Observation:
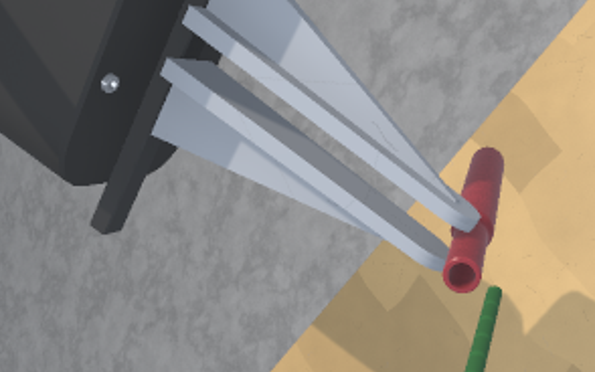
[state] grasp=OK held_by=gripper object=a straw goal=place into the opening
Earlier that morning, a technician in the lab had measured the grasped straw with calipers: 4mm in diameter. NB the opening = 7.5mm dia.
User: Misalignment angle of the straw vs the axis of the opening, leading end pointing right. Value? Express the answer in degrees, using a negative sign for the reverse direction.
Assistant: +3
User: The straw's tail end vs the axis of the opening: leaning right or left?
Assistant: left
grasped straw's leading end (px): [494, 292]
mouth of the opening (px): [461, 276]
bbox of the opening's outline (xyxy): [447, 263, 475, 289]
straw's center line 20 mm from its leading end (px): [485, 327]
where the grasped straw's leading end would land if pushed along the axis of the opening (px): [496, 277]
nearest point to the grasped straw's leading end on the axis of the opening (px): [458, 291]
